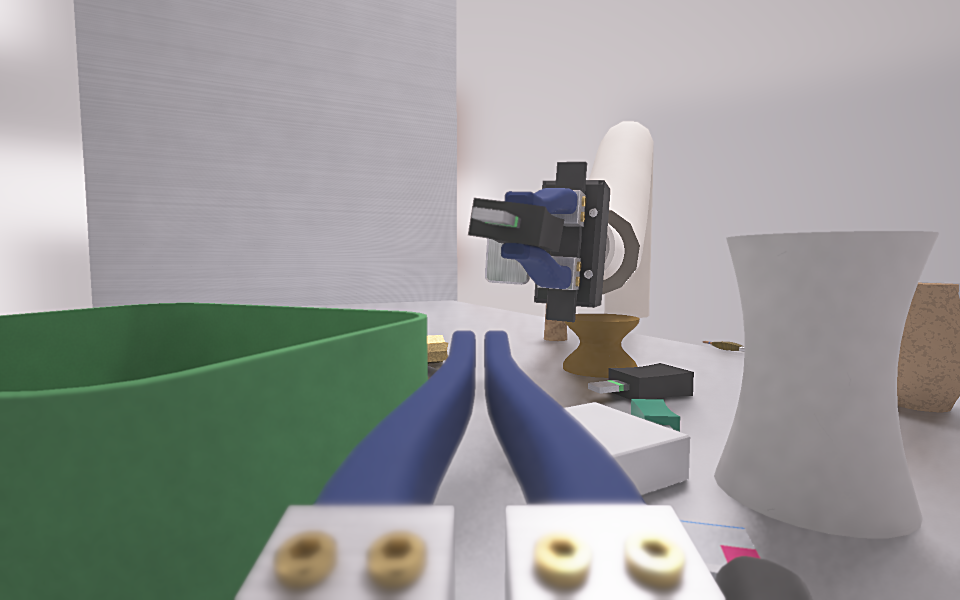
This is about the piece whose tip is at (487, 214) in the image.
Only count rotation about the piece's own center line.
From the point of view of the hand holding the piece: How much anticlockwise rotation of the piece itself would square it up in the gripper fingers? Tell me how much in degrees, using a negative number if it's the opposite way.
-6
